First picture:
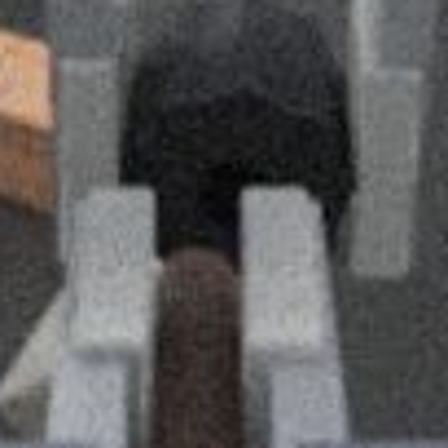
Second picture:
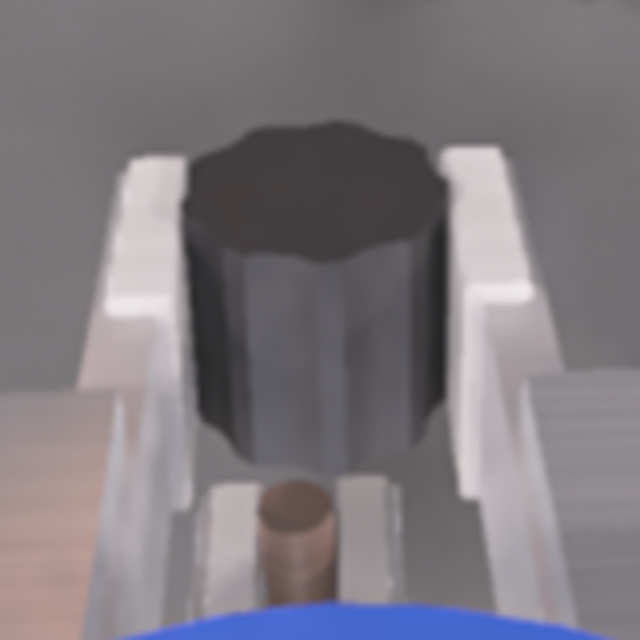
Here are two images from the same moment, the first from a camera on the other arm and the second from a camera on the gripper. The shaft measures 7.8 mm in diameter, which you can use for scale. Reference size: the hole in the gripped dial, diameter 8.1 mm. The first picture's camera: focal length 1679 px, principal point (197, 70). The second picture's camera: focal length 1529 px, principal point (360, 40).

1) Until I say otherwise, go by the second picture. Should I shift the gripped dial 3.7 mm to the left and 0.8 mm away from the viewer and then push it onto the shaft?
Not yet. Tilt the gripped dial's tail end 2° to the left, pivoting on its leading end. Then make that move, and push it straight on.
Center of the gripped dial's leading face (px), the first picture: (234, 195)
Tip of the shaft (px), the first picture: (197, 284)
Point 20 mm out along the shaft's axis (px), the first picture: (197, 176)
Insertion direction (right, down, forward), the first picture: [0.00, 0.44, -0.90]
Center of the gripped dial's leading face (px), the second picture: (321, 390)
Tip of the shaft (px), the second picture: (294, 506)
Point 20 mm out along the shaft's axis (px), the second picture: (278, 349)
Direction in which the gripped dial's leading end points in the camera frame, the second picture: [0.01, 0.90, 0.44]
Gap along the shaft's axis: 15.2 mm
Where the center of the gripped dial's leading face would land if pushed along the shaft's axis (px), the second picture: (331, 508)
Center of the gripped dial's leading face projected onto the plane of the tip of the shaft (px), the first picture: (237, 278)
